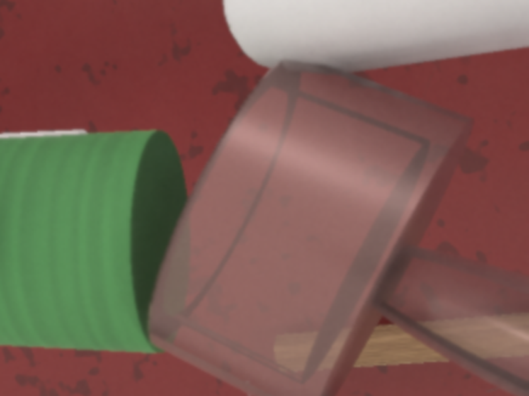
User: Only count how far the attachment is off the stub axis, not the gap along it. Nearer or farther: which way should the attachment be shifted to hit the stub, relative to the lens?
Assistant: Farther

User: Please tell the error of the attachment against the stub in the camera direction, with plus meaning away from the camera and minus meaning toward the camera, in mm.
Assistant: -3.8 mm

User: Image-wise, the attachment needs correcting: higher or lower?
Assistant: Lower

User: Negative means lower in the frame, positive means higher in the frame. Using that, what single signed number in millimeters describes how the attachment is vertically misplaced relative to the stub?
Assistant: +3.8 mm

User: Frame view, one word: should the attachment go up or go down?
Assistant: down

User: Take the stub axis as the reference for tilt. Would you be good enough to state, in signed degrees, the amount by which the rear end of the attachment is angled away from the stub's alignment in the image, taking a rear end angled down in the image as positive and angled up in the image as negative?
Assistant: +25°

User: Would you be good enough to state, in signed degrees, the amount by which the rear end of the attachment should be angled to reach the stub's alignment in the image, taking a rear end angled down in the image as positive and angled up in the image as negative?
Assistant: -25°
